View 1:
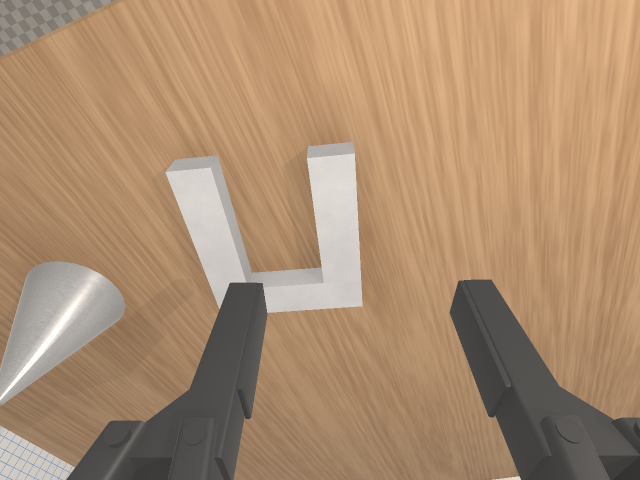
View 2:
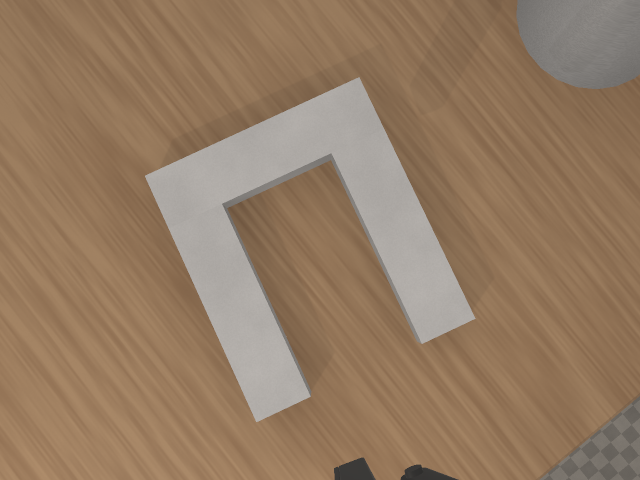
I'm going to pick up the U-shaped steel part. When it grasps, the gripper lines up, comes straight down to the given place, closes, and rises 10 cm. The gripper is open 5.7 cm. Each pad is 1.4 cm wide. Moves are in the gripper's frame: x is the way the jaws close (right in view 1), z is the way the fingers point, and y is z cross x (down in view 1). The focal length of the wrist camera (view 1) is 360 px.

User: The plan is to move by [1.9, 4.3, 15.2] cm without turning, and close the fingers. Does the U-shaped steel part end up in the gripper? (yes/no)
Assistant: no
